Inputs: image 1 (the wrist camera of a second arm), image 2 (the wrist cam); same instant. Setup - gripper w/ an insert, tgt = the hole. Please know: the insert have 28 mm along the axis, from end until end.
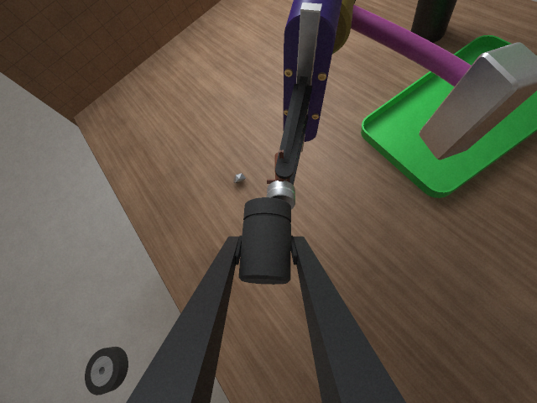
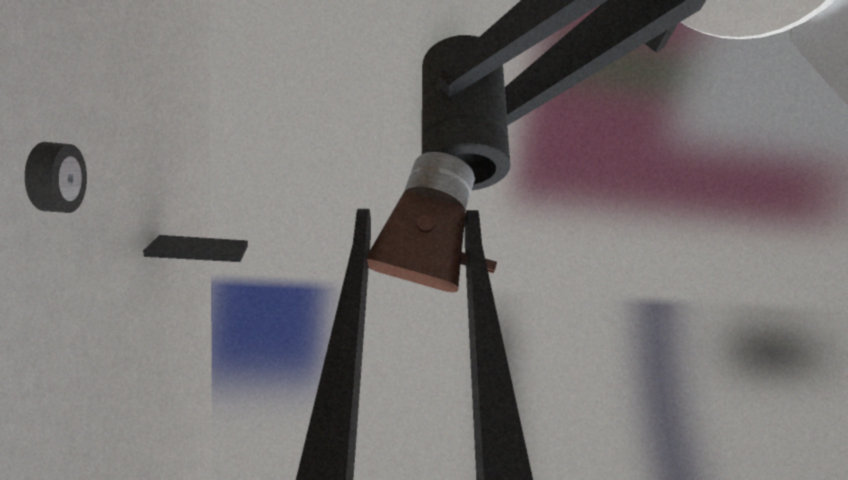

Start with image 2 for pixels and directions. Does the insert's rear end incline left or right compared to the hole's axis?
left

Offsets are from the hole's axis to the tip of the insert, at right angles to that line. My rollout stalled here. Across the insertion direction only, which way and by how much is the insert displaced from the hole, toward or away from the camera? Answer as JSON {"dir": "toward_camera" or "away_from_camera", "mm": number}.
{"dir": "toward_camera", "mm": 6.6}

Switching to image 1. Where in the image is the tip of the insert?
(280, 204)

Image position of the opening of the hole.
(267, 206)

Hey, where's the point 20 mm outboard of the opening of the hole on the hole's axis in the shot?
(269, 170)

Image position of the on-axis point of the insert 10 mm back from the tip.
(281, 189)

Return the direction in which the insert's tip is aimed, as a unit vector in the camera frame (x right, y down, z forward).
[-0.05, 0.77, -0.64]

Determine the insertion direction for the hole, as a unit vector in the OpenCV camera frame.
[-0.04, 0.91, -0.40]

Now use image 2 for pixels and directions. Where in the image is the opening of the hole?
(465, 170)

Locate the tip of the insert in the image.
(444, 169)

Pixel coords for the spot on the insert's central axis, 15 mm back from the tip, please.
(427, 224)

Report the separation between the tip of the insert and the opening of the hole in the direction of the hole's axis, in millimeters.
3.7

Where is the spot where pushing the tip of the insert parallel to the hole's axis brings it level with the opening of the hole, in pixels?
(444, 156)

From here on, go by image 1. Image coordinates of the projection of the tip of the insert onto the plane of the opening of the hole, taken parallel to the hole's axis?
(280, 210)
